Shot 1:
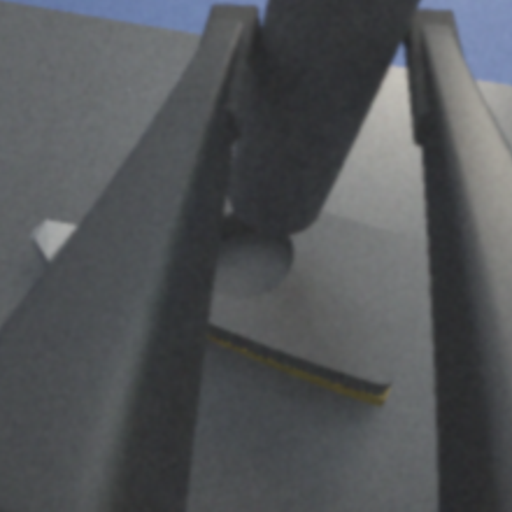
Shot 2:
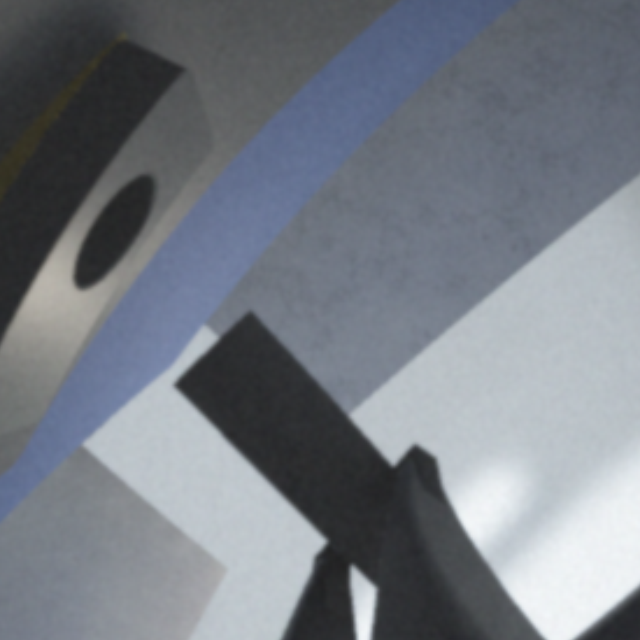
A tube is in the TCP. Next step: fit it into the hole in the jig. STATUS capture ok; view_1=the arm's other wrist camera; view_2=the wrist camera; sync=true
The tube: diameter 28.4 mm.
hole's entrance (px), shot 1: (243, 252)
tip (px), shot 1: (275, 192)
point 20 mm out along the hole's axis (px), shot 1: (236, 224)
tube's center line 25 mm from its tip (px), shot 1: (292, 143)
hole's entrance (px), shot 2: (116, 232)
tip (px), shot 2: (210, 347)
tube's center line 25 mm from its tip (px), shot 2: (275, 414)
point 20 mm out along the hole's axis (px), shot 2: (179, 270)
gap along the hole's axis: 37.3 mm
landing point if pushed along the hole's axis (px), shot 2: (98, 275)
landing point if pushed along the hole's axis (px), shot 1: (283, 249)

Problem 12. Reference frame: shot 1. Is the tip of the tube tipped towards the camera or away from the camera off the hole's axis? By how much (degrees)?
4° away

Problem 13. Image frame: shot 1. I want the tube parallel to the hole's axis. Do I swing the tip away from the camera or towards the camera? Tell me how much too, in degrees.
4° towards

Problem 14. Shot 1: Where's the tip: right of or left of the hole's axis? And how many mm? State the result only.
13.6 mm right

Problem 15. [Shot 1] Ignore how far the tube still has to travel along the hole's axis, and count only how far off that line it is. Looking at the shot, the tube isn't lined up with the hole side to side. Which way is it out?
Right

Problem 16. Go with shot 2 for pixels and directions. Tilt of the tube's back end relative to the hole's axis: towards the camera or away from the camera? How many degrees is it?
5° away

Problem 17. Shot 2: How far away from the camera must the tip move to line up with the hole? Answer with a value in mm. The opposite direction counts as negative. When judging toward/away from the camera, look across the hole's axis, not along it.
-6.6

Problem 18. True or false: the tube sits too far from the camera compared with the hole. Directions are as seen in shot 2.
True
